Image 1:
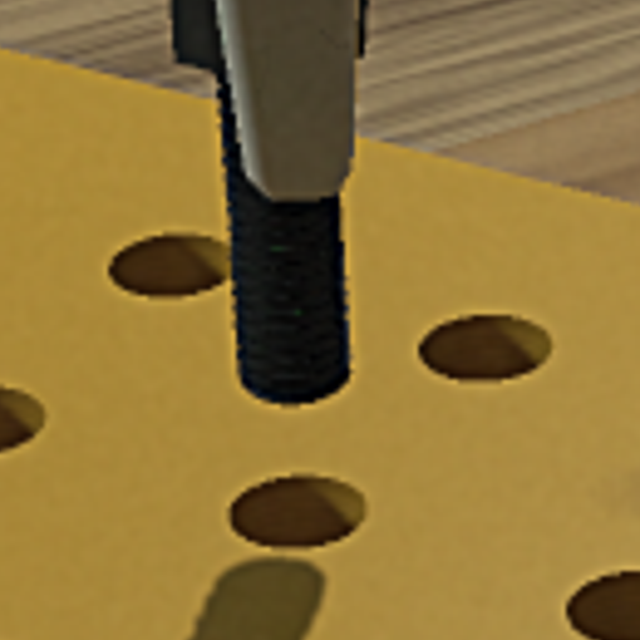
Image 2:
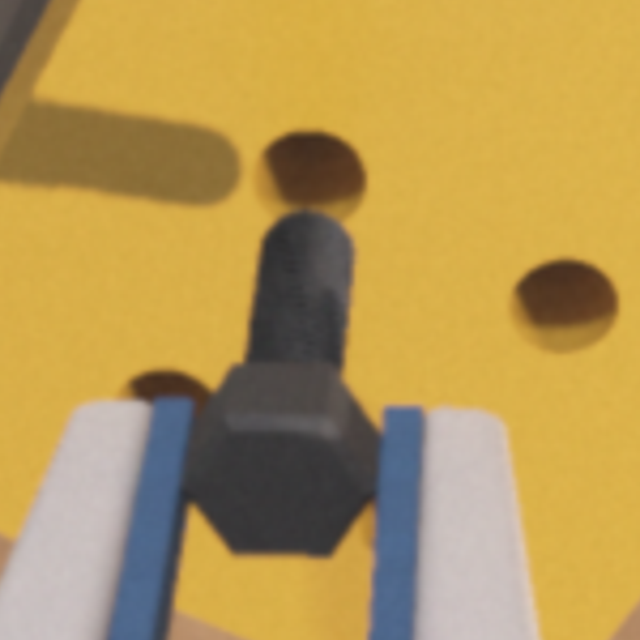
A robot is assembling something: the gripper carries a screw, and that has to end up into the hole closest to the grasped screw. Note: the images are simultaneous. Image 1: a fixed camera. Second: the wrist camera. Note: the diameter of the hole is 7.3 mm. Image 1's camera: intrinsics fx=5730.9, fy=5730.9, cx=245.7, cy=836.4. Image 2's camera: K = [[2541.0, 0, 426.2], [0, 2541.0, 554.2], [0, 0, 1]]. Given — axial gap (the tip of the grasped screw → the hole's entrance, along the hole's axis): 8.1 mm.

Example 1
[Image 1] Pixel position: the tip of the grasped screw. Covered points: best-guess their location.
(295, 376)
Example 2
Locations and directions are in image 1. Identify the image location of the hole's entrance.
(297, 512)
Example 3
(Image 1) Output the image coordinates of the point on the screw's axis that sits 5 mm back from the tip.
(289, 293)
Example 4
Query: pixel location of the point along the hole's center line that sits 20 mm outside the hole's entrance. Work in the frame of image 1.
(274, 173)
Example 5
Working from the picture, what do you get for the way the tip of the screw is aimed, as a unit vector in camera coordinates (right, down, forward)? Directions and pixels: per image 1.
[0.06, 0.80, 0.60]
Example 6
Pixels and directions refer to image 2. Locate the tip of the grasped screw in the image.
(307, 249)
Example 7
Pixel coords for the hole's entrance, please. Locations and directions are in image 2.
(309, 180)
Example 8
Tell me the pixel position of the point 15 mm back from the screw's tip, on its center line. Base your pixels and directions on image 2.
(291, 383)
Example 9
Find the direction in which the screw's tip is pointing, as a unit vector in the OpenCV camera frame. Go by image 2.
[0.02, -0.60, 0.80]
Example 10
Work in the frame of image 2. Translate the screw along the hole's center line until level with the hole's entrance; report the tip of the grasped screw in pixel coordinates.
(310, 185)
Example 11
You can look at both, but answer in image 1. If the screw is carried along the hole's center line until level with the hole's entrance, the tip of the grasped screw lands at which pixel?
(304, 511)
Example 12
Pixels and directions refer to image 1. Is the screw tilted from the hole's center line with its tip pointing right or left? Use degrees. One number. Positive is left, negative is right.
0
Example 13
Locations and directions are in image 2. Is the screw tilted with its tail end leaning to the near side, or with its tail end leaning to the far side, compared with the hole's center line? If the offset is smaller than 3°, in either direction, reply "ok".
ok
